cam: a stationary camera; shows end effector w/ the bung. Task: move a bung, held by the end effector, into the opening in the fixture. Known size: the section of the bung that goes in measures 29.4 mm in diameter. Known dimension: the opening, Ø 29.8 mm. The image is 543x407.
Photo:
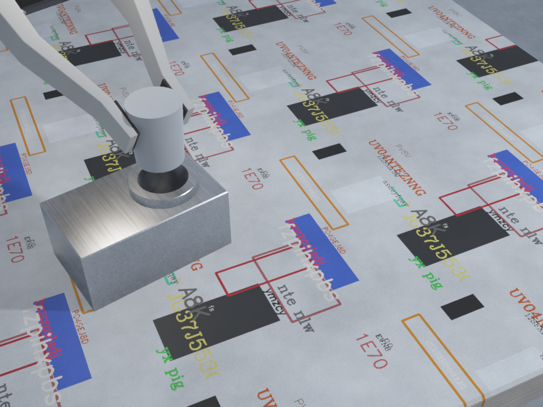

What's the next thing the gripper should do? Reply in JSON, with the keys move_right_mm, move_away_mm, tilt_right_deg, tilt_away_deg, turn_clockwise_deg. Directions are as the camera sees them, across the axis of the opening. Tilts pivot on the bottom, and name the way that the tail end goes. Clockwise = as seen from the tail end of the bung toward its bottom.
{"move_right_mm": 0.0, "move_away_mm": 0.1, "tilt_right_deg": 0, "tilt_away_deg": 0, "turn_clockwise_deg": 0}
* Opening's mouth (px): [163, 176]
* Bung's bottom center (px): [160, 157]
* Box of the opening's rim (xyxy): [137, 161, 188, 193]
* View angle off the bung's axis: 53°
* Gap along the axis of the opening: 14.3 mm
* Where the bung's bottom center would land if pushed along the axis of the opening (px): [163, 176]
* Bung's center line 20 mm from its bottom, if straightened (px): [156, 129]
